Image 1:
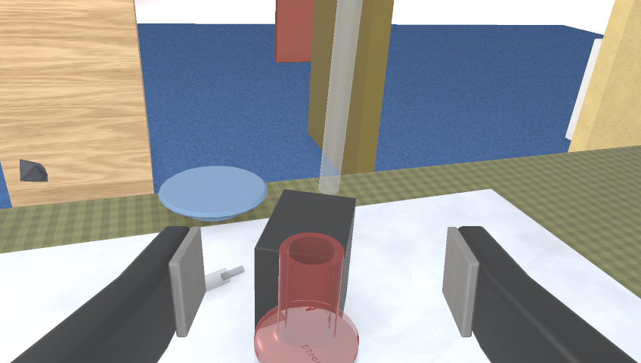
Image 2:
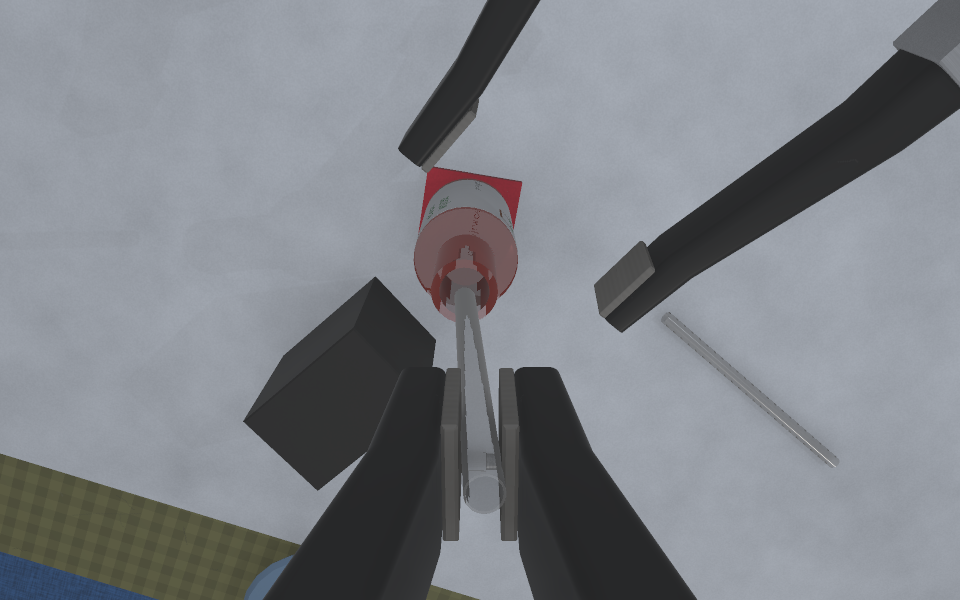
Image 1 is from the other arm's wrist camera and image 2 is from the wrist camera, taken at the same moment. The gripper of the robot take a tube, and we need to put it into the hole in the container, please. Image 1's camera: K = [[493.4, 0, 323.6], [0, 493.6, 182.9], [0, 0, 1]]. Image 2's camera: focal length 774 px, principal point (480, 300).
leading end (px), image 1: (328, 189)
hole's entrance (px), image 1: (311, 250)
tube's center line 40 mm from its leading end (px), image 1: (344, 45)
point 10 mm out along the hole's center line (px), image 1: (313, 222)
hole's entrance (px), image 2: (464, 291)
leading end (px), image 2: (464, 297)
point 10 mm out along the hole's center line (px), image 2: (463, 302)
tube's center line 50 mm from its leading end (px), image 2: (470, 353)
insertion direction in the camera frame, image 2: [0.00, -0.32, 0.95]
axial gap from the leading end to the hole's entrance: 24.0 mm
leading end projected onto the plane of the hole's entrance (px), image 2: (466, 271)
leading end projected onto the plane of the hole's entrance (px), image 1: (323, 260)

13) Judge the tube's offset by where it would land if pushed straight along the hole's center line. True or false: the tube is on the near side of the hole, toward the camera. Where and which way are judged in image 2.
True

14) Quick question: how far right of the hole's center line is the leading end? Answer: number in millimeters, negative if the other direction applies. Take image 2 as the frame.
0.2

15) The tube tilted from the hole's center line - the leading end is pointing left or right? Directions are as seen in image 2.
left

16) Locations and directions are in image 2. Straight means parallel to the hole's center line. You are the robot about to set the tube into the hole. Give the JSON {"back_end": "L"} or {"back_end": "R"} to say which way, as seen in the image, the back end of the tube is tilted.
{"back_end": "R"}

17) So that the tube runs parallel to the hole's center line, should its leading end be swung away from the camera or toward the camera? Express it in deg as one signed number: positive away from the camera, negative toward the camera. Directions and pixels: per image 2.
-5

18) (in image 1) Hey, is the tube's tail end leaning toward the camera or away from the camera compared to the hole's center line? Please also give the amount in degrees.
toward, 5 degrees
